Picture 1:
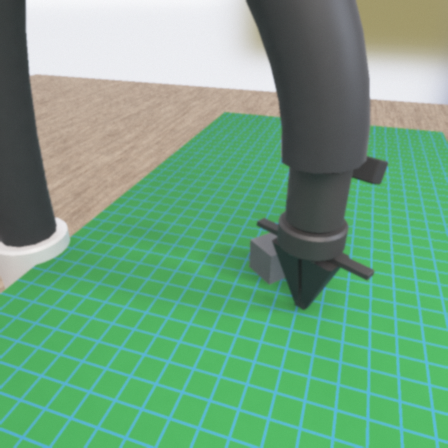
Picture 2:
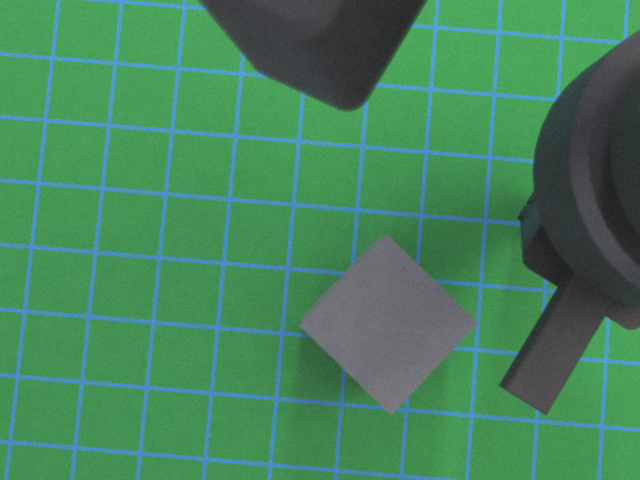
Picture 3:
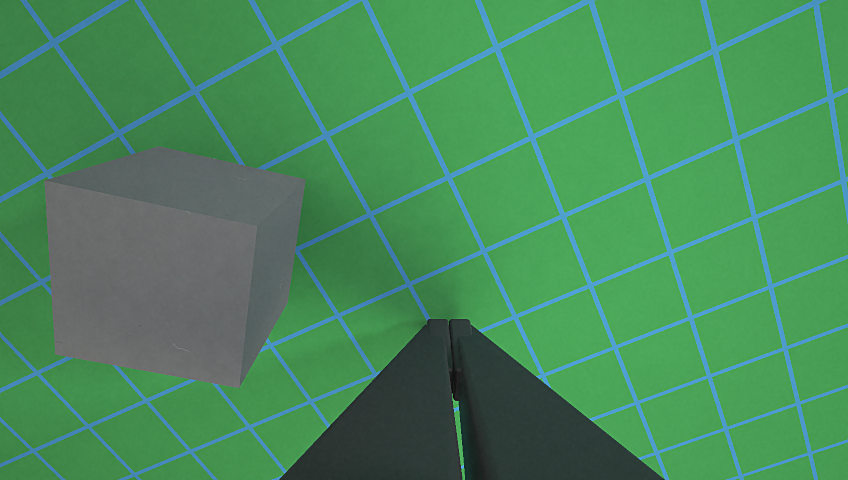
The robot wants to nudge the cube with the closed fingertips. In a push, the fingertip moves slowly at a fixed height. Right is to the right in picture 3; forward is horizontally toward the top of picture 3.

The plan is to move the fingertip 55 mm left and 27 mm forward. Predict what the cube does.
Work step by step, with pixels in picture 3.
The push goes from [448, 332] to [247, 247].
In picture 3, it goes mostly left.
The center of mass is at [195, 256]. Projected to the push's height, it's at [219, 236].
The push's line passes through the center of mass.
Pushing left, through the center of mass, slides it with almost no turn.
Answer: It slides along with almost no turn.

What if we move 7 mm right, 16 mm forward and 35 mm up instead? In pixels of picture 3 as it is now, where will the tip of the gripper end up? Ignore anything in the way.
[494, 360]

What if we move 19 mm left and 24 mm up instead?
[376, 388]
